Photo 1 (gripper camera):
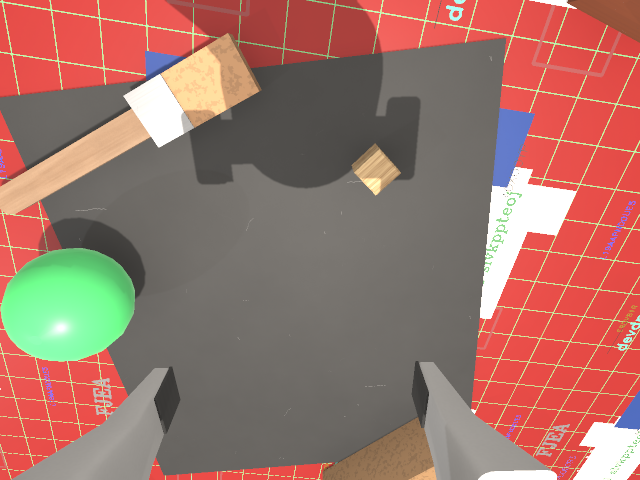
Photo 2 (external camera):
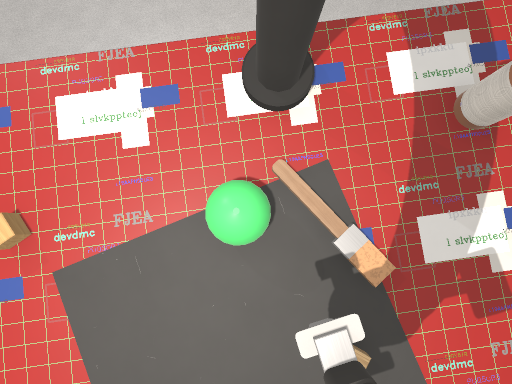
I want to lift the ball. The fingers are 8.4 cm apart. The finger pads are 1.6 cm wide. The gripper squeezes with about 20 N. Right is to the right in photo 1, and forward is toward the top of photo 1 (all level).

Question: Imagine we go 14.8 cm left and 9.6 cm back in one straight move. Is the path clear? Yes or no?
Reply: Yes
